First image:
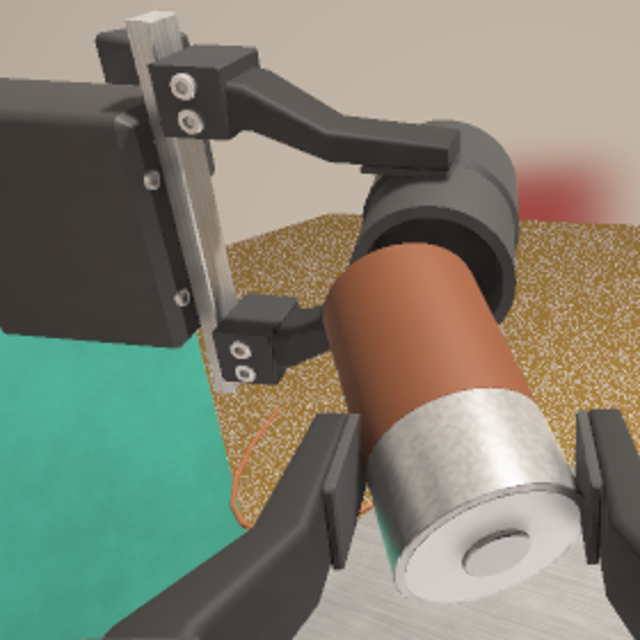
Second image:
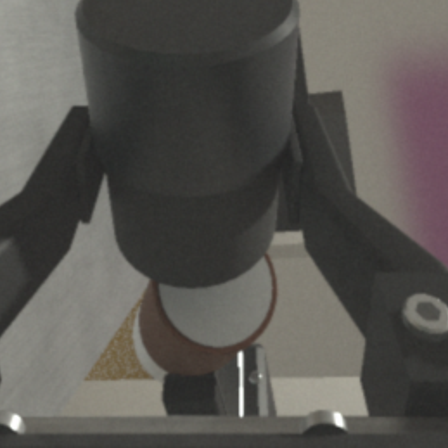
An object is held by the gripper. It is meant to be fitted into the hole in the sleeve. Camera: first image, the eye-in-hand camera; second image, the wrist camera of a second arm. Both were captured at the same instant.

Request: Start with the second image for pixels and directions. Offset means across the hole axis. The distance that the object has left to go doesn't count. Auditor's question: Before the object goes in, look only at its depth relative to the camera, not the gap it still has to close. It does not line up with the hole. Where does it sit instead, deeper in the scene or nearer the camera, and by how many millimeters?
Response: Nearer the camera, 5 mm

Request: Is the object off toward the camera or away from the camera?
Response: toward the camera

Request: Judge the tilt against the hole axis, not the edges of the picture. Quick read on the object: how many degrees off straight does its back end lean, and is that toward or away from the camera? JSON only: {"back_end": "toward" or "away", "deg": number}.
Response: {"back_end": "away", "deg": 21}

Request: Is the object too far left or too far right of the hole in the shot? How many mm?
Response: Right, 5 mm

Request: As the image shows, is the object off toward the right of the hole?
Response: Yes

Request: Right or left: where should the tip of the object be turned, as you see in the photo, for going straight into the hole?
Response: left

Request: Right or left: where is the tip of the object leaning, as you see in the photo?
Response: right
